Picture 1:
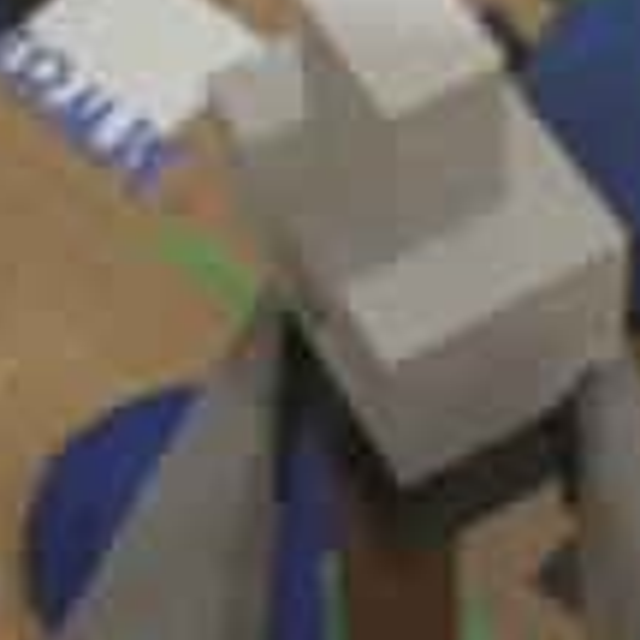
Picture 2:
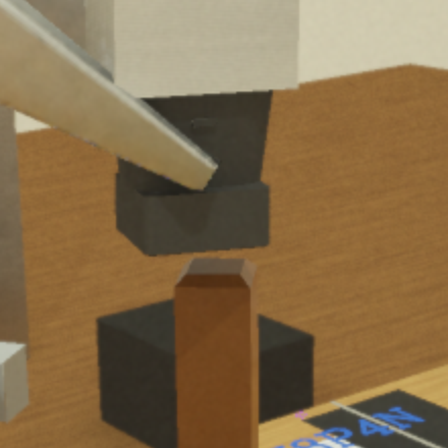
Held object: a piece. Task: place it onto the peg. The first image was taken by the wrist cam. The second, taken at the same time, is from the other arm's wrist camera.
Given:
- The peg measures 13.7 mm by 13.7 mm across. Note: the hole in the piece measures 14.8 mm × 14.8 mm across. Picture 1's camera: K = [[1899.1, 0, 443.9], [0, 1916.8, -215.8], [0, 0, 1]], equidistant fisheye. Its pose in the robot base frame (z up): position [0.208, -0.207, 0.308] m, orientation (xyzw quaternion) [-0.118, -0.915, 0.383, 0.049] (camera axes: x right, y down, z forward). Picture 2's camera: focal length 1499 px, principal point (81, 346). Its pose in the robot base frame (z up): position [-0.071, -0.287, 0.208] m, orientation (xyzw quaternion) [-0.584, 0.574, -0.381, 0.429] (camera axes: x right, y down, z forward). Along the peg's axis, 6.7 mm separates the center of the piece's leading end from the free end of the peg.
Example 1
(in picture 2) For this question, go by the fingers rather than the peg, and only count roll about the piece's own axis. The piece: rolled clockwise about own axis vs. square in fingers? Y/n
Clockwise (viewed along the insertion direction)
No
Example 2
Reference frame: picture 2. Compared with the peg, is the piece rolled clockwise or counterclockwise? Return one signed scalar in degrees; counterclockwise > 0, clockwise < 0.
24
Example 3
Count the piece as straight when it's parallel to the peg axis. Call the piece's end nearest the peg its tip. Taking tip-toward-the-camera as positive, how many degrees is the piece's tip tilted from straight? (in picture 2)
2 degrees
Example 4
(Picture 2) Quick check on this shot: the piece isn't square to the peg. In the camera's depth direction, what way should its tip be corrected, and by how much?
Away from the camera, 2°
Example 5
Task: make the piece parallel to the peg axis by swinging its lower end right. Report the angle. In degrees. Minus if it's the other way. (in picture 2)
1
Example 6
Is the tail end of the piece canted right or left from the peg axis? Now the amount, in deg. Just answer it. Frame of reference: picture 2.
Right, 1°
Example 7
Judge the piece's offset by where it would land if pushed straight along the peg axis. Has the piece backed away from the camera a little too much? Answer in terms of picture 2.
No
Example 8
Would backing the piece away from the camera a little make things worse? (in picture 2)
No
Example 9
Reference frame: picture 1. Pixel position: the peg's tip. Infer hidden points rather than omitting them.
(387, 427)
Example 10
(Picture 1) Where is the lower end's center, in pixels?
(435, 428)
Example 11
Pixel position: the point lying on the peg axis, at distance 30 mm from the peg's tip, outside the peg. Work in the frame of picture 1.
(379, 282)
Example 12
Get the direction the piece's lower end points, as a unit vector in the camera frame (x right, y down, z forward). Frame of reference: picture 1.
[0.04, 0.72, 0.70]
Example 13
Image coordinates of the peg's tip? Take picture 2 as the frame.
(216, 265)
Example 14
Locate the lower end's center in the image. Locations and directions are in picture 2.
(190, 237)
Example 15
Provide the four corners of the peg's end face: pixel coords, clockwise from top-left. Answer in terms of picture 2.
(193, 257), (245, 258), (240, 274), (186, 273)
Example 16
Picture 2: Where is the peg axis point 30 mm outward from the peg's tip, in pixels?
(213, 102)
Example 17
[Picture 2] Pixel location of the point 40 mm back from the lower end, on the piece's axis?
(189, 8)
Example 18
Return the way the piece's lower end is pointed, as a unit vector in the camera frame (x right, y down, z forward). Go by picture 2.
[0.03, 0.95, 0.31]
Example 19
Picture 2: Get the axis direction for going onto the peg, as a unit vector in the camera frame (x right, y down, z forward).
[0.05, 0.94, 0.34]
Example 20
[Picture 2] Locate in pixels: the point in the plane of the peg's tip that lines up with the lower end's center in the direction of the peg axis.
(191, 273)
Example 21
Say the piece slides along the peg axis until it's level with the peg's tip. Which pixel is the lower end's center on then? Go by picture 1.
(435, 457)
